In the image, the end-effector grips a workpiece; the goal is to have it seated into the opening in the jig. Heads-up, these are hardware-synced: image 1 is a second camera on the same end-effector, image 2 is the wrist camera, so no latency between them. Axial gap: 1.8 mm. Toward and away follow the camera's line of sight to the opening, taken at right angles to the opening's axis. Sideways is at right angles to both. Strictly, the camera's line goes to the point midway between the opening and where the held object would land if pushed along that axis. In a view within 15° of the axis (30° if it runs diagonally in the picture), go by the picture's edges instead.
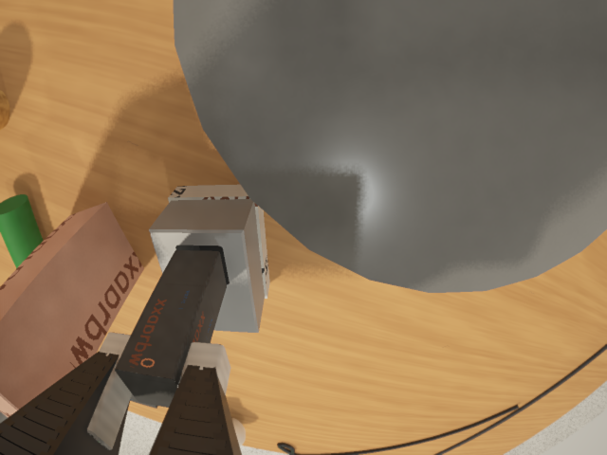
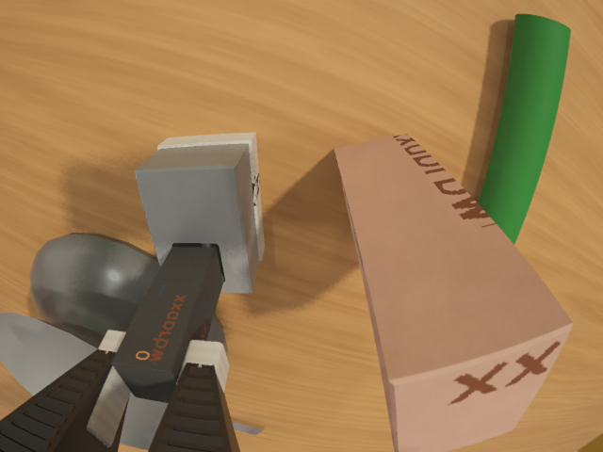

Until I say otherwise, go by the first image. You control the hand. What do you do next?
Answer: It's lined up and straight, so guide it straight in.
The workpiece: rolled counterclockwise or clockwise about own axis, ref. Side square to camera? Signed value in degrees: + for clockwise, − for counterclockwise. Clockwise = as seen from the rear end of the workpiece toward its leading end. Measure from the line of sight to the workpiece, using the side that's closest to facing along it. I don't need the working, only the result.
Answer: -29
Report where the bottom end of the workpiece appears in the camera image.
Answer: [201, 269]
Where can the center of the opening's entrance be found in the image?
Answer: [202, 265]
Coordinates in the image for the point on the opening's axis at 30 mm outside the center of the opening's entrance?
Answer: [172, 339]
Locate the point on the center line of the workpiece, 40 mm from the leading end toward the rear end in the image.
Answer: [158, 379]
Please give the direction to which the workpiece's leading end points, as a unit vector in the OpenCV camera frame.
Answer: [0.03, -0.53, 0.85]
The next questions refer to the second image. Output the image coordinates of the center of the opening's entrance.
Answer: [198, 263]
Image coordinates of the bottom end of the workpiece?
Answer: [197, 266]
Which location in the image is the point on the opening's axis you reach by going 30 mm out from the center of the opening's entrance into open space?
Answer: [169, 336]
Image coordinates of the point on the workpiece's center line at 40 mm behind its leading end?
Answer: [155, 373]
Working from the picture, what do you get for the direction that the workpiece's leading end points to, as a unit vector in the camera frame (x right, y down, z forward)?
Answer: [0.01, -0.51, 0.86]
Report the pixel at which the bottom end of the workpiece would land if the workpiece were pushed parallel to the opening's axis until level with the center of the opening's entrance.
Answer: [199, 263]
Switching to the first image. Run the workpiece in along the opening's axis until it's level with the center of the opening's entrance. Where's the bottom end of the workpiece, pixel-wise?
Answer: [202, 266]
